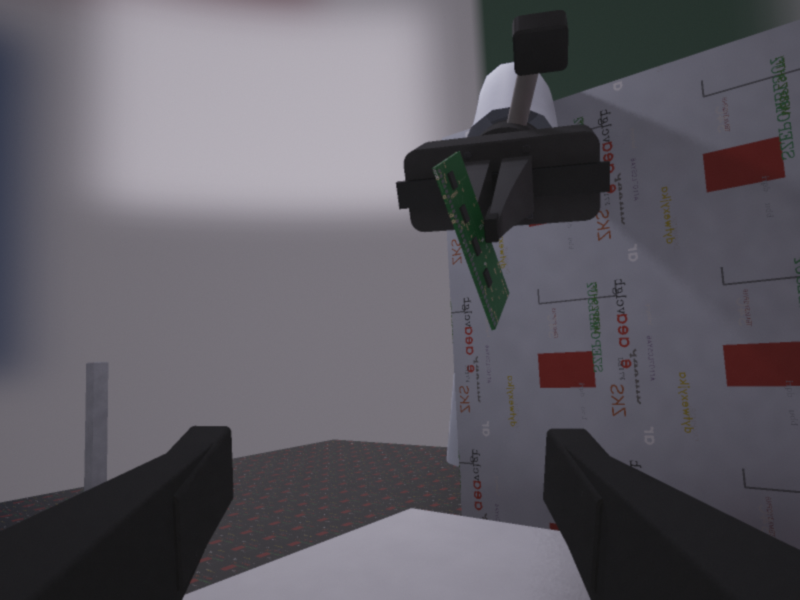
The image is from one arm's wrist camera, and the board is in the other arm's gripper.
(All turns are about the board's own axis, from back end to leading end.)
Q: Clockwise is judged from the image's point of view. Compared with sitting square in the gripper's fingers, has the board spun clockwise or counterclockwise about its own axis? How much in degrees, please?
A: 15 deg counterclockwise

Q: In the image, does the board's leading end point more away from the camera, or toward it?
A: Toward

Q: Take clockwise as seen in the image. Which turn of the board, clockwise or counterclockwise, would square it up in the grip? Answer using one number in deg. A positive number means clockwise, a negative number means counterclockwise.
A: 15

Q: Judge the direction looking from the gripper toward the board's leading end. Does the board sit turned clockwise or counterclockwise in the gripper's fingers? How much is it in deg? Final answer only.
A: 15 deg clockwise

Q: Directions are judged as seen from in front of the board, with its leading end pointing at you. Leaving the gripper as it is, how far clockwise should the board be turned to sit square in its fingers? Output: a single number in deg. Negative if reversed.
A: 15
